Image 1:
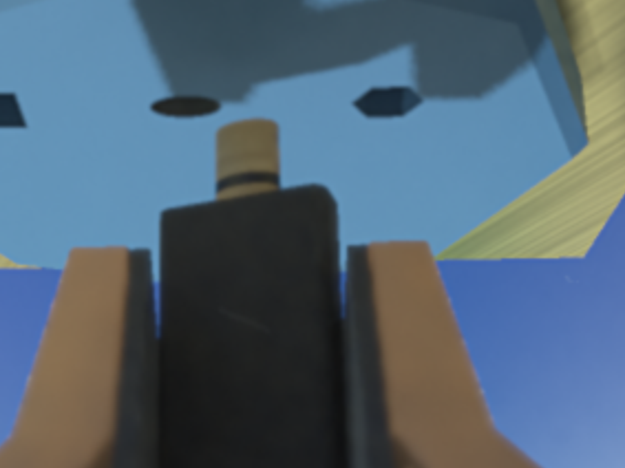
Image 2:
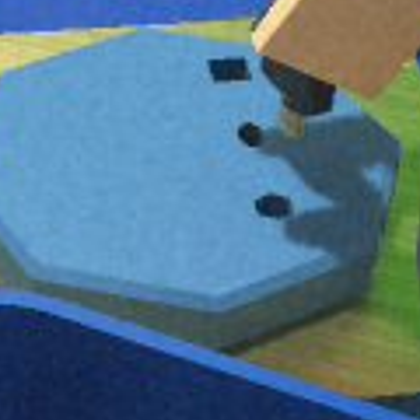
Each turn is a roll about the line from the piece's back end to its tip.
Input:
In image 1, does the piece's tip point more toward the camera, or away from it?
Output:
Away
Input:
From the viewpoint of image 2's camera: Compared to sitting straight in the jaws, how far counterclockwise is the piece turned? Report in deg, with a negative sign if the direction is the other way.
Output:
18.6
